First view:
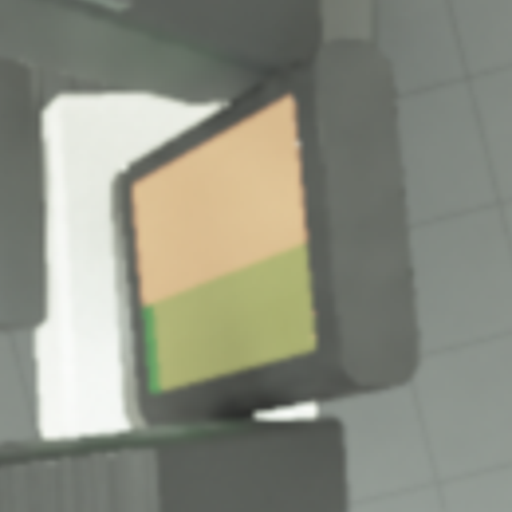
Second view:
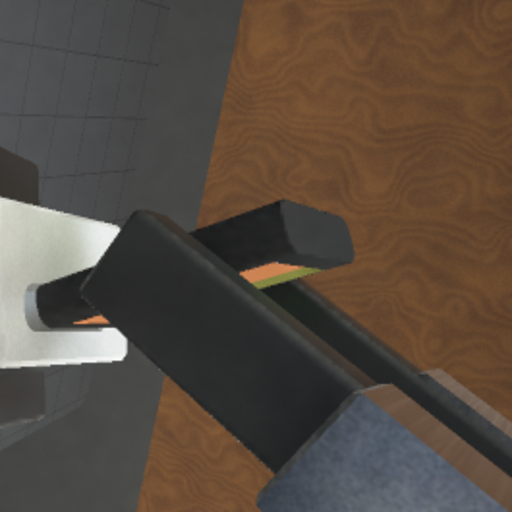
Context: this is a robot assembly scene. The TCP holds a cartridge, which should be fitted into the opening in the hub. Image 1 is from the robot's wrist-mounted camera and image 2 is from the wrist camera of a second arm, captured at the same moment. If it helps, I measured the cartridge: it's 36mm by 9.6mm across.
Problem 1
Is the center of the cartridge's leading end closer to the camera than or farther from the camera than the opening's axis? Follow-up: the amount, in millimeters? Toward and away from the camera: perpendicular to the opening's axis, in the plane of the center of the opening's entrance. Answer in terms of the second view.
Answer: 0 mm
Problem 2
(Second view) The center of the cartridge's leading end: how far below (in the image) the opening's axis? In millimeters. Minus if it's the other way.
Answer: 0
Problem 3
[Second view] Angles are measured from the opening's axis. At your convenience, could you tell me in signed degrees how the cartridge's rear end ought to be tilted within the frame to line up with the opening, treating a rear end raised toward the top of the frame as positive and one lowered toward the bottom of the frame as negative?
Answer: -12°
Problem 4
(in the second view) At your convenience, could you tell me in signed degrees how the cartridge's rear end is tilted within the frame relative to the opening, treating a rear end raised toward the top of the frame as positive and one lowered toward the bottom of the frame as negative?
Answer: +12°
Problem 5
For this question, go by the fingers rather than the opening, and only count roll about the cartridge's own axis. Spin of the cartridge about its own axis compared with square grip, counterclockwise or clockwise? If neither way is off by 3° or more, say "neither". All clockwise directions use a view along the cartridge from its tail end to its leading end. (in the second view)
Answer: neither
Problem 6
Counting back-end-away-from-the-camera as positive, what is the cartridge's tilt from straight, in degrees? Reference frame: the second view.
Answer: -5 degrees
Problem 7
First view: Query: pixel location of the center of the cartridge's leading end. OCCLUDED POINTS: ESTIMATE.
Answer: (161,294)
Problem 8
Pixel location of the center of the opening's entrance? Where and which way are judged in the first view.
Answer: (154,298)
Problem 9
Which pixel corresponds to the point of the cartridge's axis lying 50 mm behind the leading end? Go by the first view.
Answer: (356,216)
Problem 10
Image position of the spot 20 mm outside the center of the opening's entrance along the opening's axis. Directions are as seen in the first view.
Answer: (189,288)
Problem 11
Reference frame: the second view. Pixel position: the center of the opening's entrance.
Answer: (68,308)
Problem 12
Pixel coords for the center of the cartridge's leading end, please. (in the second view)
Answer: (85,307)
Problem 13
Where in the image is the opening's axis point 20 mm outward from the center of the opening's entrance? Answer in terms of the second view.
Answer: (151,303)
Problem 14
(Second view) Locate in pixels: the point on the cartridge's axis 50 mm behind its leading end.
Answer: (308,237)
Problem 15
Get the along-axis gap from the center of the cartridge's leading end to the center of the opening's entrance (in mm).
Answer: 4 mm
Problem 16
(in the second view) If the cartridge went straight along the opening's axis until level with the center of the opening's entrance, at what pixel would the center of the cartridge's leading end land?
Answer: (68,308)
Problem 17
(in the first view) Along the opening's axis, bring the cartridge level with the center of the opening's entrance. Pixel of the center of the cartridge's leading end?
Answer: (154,296)
